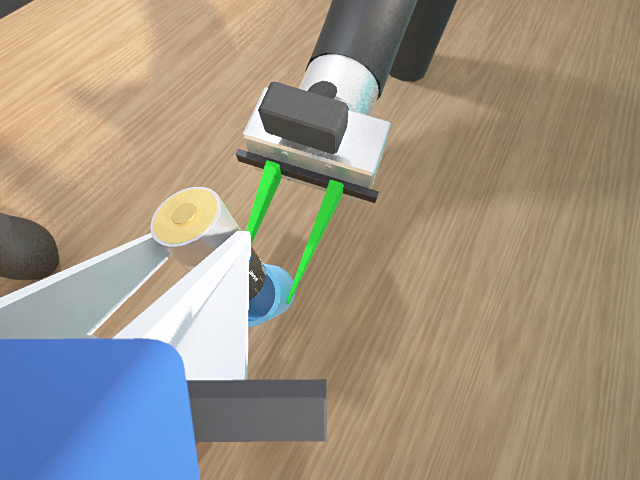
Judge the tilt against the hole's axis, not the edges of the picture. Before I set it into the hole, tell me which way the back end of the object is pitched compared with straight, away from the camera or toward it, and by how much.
Away from the camera by 6°
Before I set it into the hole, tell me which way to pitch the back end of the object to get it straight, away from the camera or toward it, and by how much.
Toward the camera by 6°
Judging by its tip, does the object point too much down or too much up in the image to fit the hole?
down
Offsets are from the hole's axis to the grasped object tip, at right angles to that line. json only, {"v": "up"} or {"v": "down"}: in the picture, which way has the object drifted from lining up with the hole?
{"v": "up"}
